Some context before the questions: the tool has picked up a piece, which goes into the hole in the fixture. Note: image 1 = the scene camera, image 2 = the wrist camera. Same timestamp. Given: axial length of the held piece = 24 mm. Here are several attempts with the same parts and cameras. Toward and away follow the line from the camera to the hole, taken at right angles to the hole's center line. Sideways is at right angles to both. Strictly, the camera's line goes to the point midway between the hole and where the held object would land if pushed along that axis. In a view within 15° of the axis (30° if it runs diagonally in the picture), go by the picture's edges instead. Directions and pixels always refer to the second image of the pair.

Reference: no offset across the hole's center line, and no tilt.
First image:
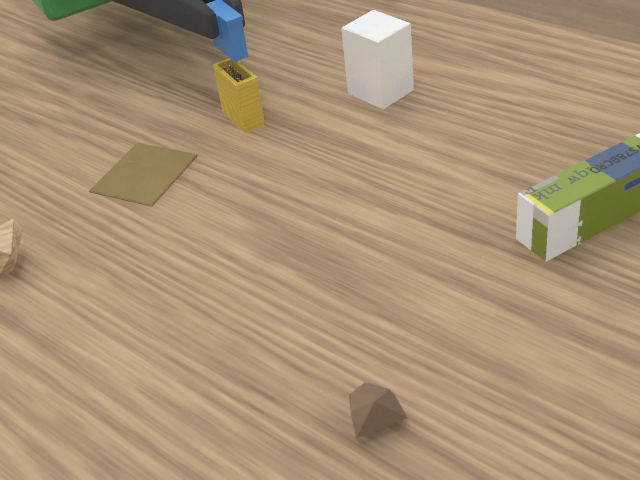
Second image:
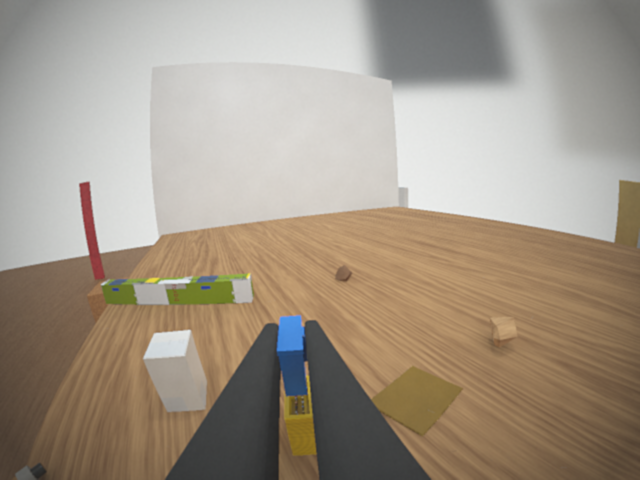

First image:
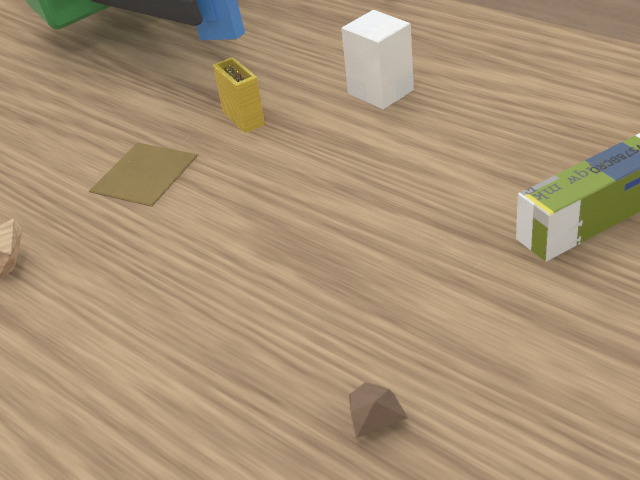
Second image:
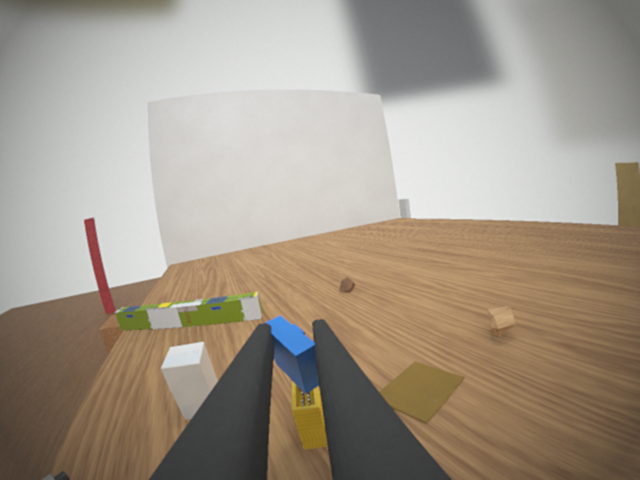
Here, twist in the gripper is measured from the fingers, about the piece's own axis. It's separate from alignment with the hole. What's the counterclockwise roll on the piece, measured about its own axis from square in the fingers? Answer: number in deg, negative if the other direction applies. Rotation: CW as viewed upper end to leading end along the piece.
+32
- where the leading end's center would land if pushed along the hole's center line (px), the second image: (304, 400)

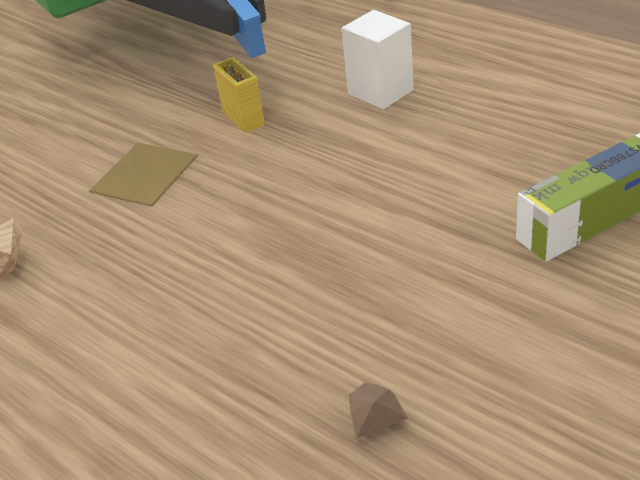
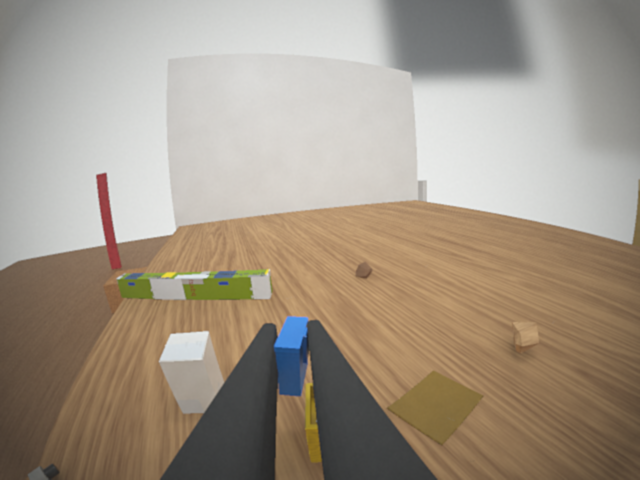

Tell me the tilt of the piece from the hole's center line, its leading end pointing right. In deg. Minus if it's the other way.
-4

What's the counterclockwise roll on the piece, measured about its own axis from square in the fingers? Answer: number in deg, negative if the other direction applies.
-9
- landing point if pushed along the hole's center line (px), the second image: (297, 398)

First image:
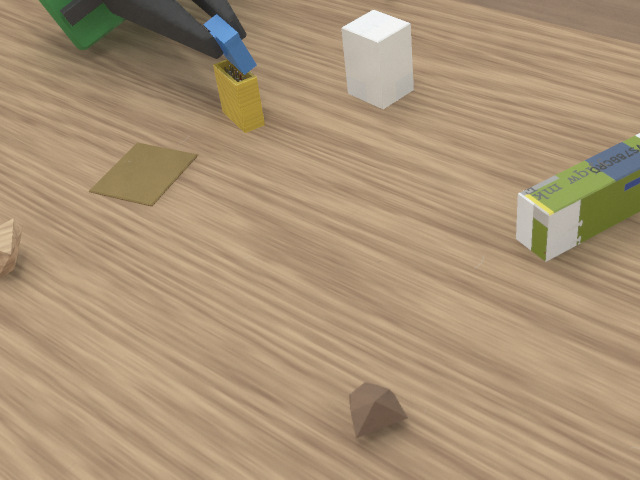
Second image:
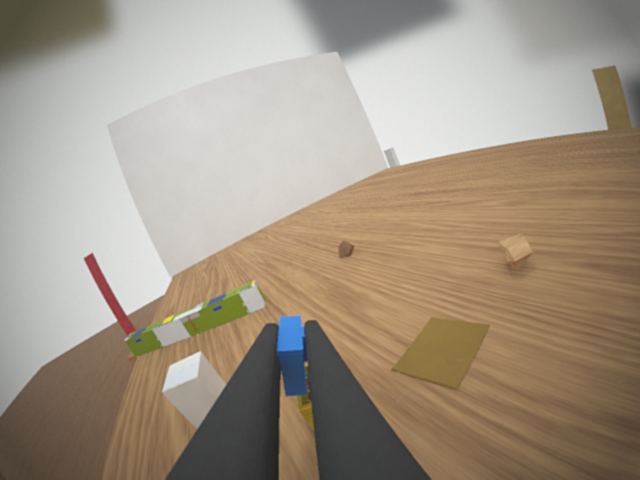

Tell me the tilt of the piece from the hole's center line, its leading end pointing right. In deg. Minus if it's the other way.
-19

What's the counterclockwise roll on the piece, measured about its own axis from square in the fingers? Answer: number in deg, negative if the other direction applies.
0
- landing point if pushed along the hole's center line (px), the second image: (300, 383)

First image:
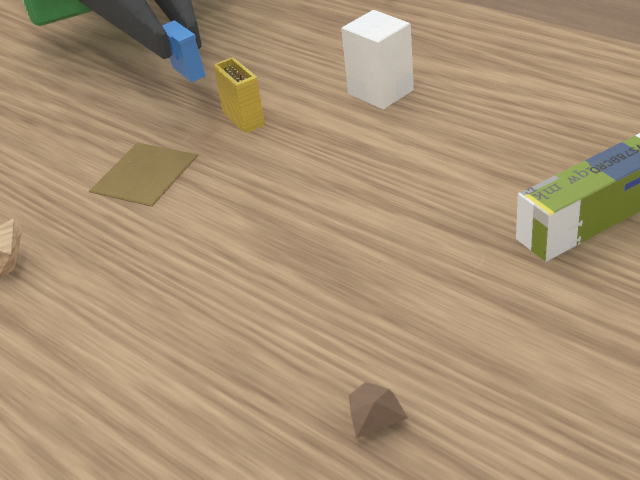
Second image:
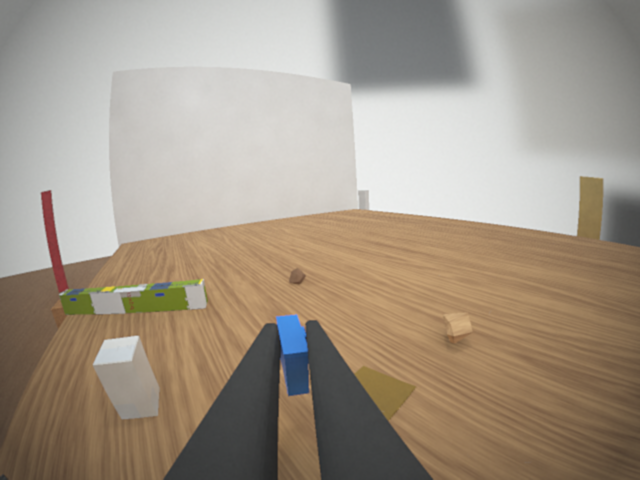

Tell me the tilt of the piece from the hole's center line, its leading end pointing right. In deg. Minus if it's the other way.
-2

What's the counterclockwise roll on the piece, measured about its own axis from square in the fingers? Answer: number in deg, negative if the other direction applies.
+8
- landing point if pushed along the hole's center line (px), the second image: (296, 390)
